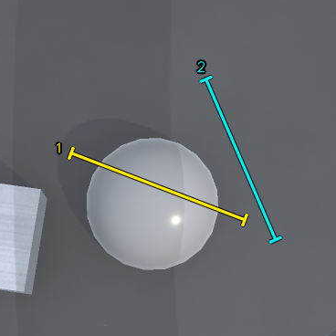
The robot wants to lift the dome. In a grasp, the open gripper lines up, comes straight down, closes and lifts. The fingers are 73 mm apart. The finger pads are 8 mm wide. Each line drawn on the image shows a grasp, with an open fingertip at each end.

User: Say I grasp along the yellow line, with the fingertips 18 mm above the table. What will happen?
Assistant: It slips out of the fingers as they lift.
